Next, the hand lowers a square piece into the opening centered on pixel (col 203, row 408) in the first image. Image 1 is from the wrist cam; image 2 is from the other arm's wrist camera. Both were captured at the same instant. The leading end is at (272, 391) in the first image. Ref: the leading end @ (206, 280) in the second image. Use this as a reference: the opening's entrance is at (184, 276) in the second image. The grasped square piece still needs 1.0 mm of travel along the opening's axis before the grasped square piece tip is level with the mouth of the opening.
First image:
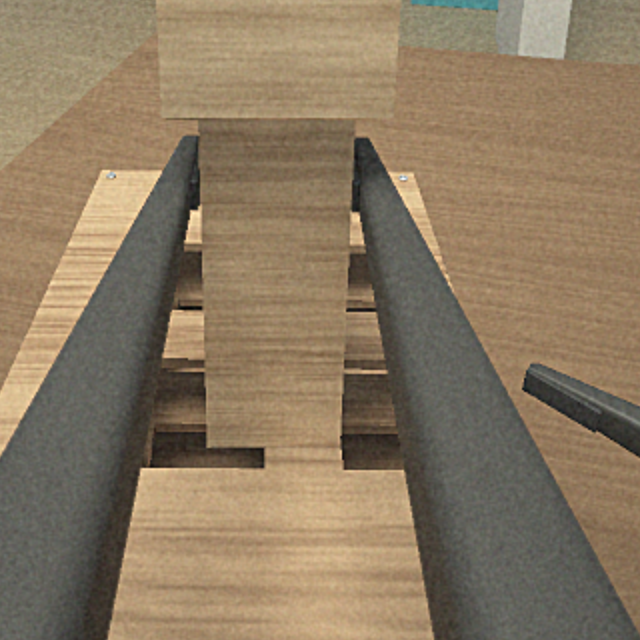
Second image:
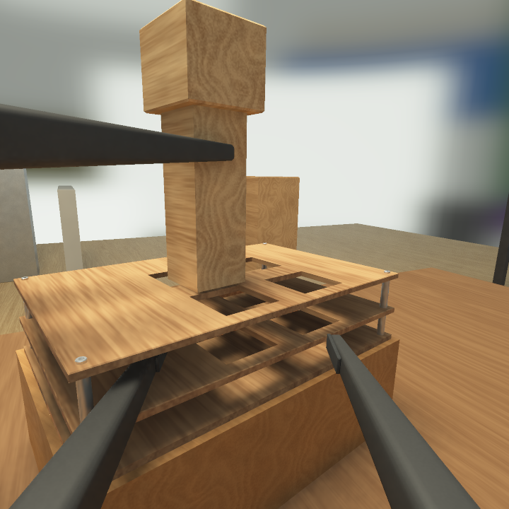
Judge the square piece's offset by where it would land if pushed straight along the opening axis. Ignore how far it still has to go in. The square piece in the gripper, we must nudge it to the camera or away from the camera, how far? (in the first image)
To the camera, 3.7 mm.

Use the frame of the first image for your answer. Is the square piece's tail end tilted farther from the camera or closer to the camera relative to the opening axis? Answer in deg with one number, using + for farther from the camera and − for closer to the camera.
0

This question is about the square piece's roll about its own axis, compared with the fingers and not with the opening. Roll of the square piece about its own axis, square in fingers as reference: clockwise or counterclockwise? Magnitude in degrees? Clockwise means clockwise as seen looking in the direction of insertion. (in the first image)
counterclockwise, 1 degree

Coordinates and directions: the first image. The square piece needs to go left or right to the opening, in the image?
Left

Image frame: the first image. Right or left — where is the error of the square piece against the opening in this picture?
Right

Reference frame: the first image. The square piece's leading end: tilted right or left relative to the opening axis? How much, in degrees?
0 degrees
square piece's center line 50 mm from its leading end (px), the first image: (274, 239)
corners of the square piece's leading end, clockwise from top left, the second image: (167, 278), (213, 270), (245, 281), (197, 292)
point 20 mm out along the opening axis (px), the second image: (183, 245)
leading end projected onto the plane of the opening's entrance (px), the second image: (206, 281)
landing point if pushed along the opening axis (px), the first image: (272, 394)

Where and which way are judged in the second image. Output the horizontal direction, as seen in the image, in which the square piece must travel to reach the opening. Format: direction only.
left

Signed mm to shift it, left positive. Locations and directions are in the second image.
13.8 mm
